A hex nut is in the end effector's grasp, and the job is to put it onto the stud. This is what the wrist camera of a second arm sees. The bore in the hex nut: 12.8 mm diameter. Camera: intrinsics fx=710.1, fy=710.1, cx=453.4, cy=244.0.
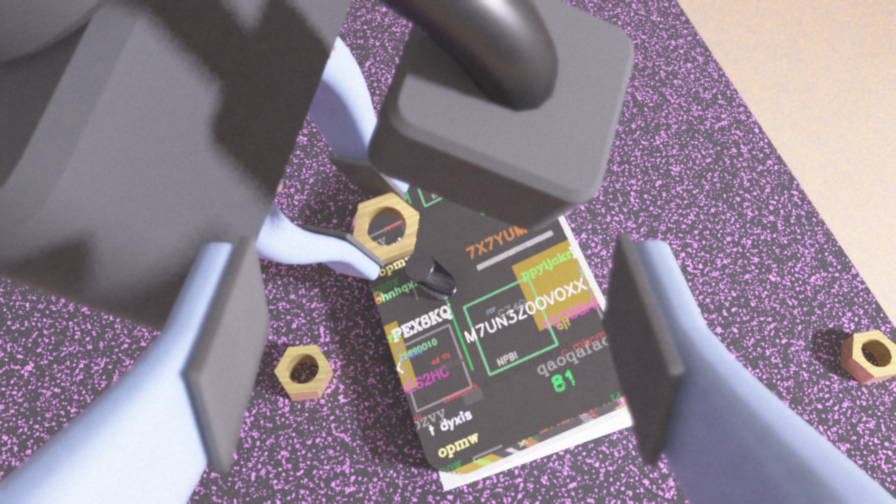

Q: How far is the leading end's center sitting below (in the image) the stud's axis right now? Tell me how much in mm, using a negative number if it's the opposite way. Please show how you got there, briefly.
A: Leading end at [386, 232], stud at [418, 265]
Gap along the axis ≈ 31.2 mm
Pushed straight on, it lands at [420, 263]
Its miss has a component of 2.1 px up in the image
Scale that way ≈ 2.57 px/mm
Offset = 2.1 / 2.57 = 0.8 mm
Final answer: -0.8
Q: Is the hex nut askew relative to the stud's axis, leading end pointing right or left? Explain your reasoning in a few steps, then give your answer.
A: Leading end at [386, 232]
10 mm back along its center line: [386, 226]
If it were straight, that would be at [374, 221]
The difference has a component of 11.2 px right
At about 2.95 px/mm, that's 11.2 / 2.95 = 3.8 mm
Its tail end leans asin(3.8 / 10) = 22° that way, so its leading end points left
Final answer: Left
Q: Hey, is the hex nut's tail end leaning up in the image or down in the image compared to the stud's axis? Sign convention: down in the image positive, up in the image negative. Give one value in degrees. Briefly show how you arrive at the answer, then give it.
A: Leading end at [386, 232]
10 mm back along its center line: [386, 226]
If it were straight, that would be at [374, 221]
The difference has a component of 5.4 px down in the image
At about 2.93 px/mm, that's 5.4 / 2.93 = 1.8 mm
Its tail end leans asin(1.8 / 10) = 10° that way, so its leading end points up in the image
Final answer: 10
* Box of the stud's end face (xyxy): [404, 251, 433, 280]
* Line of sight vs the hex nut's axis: 12°
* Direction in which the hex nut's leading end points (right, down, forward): [-0.08, 0.19, 0.98]
